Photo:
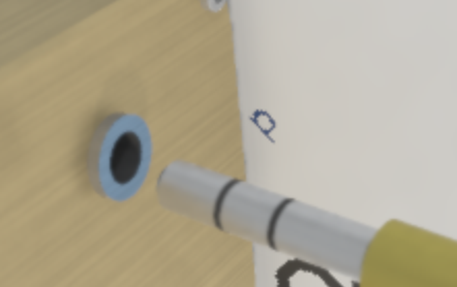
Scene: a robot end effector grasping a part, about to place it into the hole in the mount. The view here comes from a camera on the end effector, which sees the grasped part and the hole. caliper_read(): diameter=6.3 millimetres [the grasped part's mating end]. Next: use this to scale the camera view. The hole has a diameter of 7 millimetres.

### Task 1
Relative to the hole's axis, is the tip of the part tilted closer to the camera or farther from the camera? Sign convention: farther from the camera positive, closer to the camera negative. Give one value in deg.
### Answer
2
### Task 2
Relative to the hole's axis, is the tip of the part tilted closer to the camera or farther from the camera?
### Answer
farther
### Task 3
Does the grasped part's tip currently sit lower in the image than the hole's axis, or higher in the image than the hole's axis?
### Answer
lower
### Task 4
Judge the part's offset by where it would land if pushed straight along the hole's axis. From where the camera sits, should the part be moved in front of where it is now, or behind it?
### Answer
behind
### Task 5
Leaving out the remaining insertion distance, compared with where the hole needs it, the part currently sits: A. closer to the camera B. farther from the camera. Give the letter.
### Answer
A
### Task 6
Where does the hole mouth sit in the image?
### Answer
(125, 157)
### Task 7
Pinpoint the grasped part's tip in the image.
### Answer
(168, 182)
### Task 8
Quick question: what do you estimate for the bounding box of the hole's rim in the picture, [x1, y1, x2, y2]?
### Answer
[109, 131, 141, 184]
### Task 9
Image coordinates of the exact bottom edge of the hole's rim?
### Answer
(120, 184)
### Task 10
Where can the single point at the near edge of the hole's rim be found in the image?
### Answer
(110, 154)
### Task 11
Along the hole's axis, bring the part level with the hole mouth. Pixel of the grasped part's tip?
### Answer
(90, 164)
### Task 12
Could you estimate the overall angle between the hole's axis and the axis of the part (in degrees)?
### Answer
6
